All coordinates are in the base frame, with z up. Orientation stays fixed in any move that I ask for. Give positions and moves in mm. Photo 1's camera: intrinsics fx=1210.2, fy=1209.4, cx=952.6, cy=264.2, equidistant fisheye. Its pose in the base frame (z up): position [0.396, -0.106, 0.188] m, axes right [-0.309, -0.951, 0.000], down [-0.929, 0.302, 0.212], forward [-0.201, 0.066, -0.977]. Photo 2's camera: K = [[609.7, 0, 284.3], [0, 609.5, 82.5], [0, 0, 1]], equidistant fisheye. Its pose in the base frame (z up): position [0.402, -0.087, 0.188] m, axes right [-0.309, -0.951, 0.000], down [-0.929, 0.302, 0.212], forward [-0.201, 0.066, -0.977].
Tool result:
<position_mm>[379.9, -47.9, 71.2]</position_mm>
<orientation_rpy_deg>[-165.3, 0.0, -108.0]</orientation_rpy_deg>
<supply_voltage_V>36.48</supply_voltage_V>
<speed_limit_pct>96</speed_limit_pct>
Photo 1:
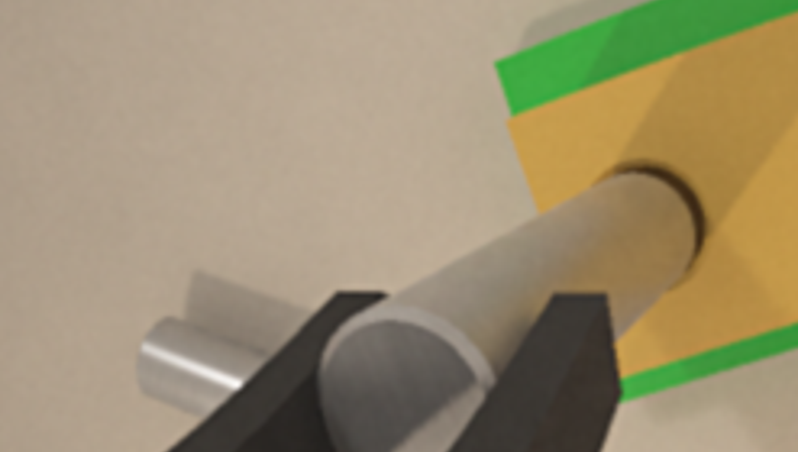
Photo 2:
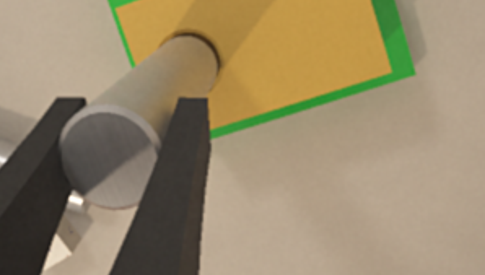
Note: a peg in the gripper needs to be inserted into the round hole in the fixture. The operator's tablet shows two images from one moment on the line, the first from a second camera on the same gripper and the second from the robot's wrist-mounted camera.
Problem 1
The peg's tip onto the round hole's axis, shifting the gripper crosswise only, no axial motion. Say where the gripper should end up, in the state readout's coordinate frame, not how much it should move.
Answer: [379.9, -47.9, 71.2]

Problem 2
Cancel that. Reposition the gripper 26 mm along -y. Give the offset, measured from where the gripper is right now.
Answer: [0.0, -26.0, 0.0]
